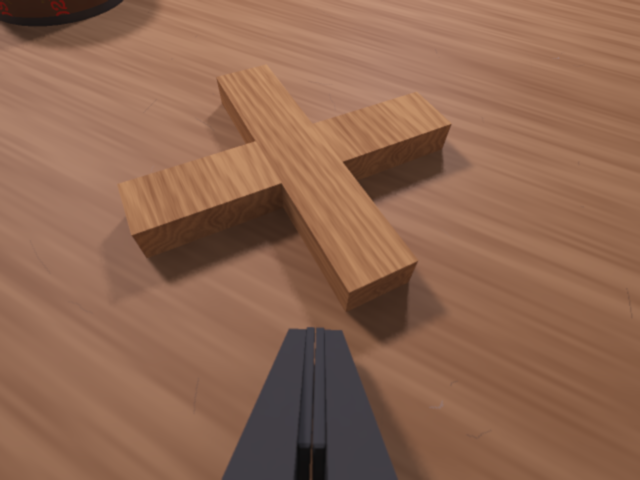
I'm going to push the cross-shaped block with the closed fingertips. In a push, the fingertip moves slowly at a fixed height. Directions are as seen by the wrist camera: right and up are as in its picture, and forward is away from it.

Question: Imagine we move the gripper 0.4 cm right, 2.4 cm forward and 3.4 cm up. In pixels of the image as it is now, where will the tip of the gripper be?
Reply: [326, 228]

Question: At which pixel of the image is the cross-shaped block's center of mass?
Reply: [298, 164]

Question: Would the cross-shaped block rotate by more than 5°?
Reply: Yes.
